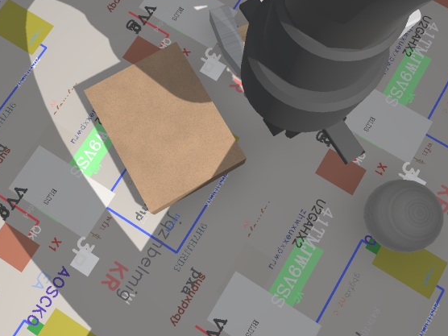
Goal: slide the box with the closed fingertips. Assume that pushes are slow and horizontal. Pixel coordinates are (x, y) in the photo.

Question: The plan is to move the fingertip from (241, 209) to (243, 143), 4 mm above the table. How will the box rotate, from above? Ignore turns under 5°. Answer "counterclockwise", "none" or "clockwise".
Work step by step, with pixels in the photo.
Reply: In the photo, it goes mostly up.
The center of mass is at (165, 127).
The push's line passes right of the center of mass.
Pushing up, right of the center of mass, turns it counterclockwise.
Answer: counterclockwise
